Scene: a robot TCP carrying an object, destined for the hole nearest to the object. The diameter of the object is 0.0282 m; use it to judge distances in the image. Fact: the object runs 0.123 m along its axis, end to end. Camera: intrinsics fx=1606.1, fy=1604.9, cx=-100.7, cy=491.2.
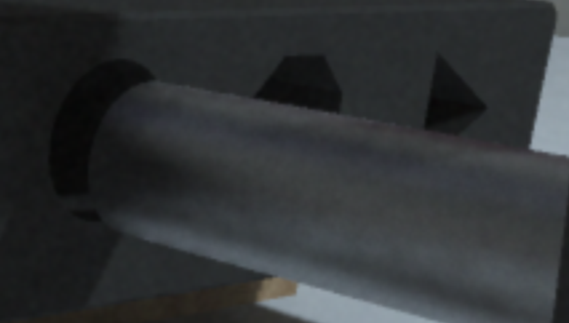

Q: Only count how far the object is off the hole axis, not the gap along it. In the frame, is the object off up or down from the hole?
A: down

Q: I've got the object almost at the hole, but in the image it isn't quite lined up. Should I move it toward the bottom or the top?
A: top

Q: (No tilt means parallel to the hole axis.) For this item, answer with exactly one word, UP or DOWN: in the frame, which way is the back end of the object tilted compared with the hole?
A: UP

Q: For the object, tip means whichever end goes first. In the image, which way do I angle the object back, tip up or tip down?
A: Tip up

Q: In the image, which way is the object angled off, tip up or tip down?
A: Tip down
